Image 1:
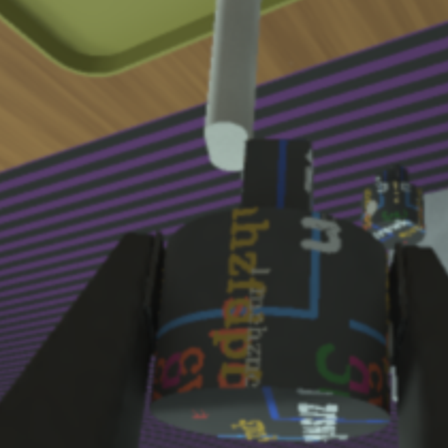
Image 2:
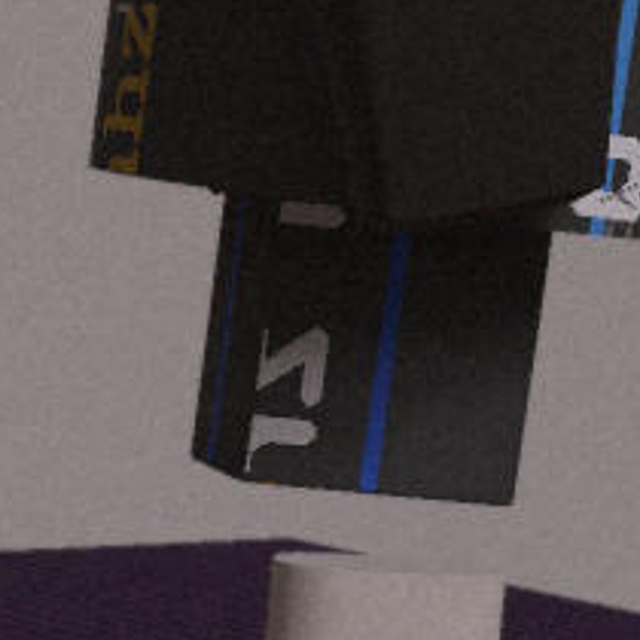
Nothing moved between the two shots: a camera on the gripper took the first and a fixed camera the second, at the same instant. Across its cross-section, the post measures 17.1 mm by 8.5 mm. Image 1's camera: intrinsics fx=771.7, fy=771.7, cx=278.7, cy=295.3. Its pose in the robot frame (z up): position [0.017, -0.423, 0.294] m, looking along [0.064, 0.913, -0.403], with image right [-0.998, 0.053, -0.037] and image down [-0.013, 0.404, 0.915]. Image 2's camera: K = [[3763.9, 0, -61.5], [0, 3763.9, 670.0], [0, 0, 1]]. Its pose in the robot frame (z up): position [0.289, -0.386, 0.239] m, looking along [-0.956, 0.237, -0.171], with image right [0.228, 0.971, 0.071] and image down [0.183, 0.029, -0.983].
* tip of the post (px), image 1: (228,147)
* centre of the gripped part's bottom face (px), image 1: (281,167)
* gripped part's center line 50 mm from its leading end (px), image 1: (270,410)
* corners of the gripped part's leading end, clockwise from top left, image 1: (244,137), (312,137), (314,192), (254,192)
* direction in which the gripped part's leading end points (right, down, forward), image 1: [0.04, -0.93, 0.36]
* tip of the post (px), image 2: (389,563)
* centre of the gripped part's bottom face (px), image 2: (349,482)
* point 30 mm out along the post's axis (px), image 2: (428,140)
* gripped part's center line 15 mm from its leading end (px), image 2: (377,281)
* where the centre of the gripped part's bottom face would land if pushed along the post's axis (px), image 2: (344,541)
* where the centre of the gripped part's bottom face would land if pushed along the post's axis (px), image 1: (282,149)
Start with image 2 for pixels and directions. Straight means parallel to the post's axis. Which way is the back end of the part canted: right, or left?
It's canted right.
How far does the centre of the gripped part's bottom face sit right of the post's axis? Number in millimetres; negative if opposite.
-3.4
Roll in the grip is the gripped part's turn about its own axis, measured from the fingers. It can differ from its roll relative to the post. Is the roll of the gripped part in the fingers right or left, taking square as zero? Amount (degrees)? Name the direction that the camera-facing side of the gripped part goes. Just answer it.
right, 4.5°
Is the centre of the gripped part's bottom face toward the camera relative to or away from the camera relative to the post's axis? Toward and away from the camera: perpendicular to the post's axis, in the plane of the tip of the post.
away
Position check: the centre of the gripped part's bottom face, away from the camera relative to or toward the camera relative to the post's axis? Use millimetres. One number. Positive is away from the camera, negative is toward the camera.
10.4
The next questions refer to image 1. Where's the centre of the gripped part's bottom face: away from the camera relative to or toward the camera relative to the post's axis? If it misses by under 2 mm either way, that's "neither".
neither
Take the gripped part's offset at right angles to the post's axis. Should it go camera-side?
No.
